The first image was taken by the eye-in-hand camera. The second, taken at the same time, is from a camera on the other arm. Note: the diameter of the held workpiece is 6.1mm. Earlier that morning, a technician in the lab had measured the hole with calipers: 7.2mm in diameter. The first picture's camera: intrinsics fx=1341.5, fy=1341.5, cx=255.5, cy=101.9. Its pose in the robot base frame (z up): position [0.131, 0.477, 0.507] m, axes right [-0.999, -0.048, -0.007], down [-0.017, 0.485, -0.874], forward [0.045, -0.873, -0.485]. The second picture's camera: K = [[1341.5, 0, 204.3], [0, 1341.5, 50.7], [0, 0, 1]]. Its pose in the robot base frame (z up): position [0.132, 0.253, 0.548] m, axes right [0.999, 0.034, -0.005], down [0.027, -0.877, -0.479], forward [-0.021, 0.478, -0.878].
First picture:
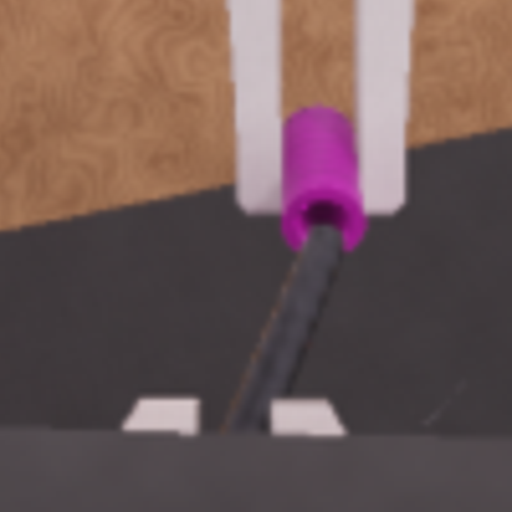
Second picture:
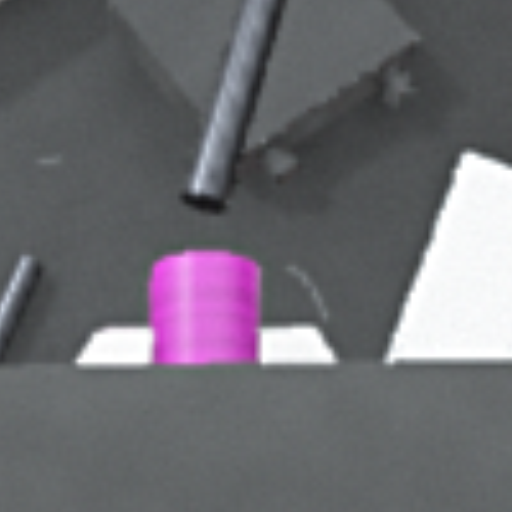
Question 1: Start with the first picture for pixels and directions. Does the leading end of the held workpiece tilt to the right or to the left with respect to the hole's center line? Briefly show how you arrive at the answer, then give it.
Leading end at (326, 242)
30 mm back along its center line: (271, 374)
If it were straight, that would be at (336, 378)
The difference has a component of 64.8 px to the left
At about 7.92 px/mm, that's 64.8 / 7.92 = 8.2 mm
Its tail end leans asin(8.2 / 30) = 16° that way, so its leading end points to the right
Answer: right
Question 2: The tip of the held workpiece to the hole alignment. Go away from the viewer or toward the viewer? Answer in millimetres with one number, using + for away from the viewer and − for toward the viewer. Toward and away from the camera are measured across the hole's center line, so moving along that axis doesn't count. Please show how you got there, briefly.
The first picture: leading end at (326, 242), hole at (323, 223)
The second picture: leading end at (203, 202), hole at (205, 270)
Let g be the gap along the axis, d the offset away from the first picture's camera, and s the offset to the right in the first picture
s ≈ 0.2 mm
In the first picture it looks 2.8 mm out along the axis: 0.55 g + 0.83 d = 2.8
In the second picture it looks 8.2 mm out along the axis: 0.95 g - 0.32 d + 0.03 s = 8.2
Solving: g = 8.0 mm, d = -1.9 mm
Answer: 1.9
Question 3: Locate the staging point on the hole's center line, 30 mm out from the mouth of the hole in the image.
(333, 350)
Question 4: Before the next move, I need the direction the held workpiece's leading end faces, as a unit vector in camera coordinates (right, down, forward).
[0.27, -0.47, 0.84]
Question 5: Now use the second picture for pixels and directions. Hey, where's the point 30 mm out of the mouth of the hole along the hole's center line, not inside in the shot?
(202, 52)
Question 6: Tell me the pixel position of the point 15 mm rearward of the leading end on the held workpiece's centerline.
(234, 97)
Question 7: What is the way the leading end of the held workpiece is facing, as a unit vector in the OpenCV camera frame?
[-0.26, 0.85, -0.46]
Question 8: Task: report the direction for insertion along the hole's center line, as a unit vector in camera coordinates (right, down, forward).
[0.01, 0.88, -0.47]
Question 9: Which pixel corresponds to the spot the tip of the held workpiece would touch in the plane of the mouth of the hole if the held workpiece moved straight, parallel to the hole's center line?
(204, 265)
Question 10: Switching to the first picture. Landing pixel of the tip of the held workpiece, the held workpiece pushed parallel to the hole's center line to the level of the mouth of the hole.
(323, 212)
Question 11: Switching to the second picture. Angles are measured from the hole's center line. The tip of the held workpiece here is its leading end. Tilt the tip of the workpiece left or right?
Right
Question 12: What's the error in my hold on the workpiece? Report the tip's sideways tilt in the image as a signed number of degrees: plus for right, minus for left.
-16°
